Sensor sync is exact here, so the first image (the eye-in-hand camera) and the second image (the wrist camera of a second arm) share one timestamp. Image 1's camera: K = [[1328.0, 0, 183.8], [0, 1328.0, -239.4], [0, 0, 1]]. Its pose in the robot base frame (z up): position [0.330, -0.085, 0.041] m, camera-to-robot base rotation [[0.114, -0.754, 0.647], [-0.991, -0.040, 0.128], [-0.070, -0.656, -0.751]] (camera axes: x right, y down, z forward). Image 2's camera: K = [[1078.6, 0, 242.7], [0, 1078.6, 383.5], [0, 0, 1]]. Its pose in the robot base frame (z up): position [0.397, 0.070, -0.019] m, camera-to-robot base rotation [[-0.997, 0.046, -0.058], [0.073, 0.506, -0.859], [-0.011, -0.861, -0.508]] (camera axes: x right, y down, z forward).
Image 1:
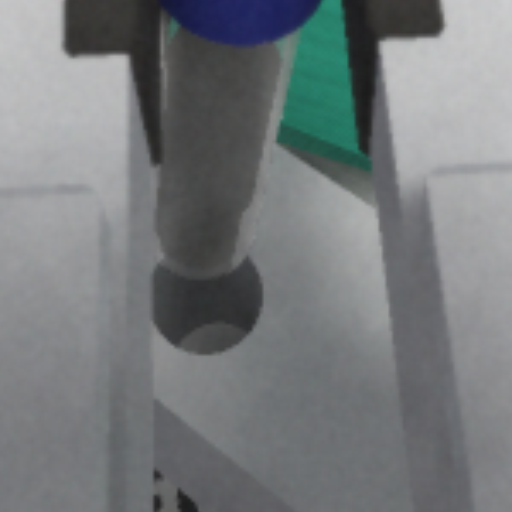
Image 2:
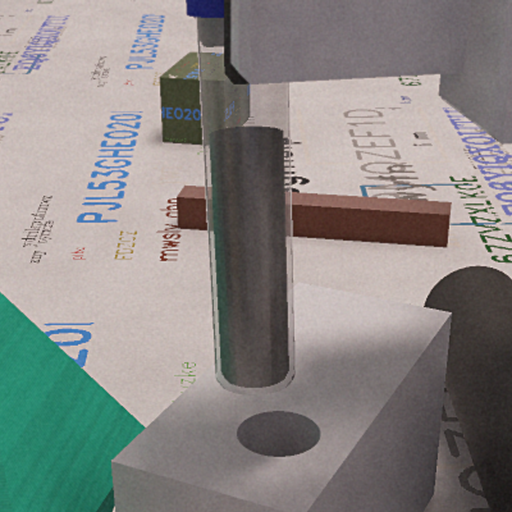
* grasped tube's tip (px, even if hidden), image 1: [198, 228]
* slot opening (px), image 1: [205, 294]
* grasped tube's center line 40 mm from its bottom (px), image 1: [226, 44]
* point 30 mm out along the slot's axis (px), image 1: [187, 184]
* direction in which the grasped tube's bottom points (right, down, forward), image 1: [-0.05, 0.66, 0.75]
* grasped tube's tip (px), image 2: [255, 380]
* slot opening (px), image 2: [278, 433]
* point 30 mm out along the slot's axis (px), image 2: [279, 256]
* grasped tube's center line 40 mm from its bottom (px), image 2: [245, 110]
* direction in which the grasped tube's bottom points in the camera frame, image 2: [0.04, 0.91, 0.40]
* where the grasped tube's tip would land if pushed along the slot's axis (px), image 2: [255, 436]
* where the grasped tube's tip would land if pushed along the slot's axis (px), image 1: [204, 262]
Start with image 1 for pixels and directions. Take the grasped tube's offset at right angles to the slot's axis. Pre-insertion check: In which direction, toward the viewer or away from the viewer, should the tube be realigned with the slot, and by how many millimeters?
Toward the viewer, 4 mm
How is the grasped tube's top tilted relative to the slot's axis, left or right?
right
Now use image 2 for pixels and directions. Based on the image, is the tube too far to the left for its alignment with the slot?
Yes
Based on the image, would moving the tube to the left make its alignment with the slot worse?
Yes
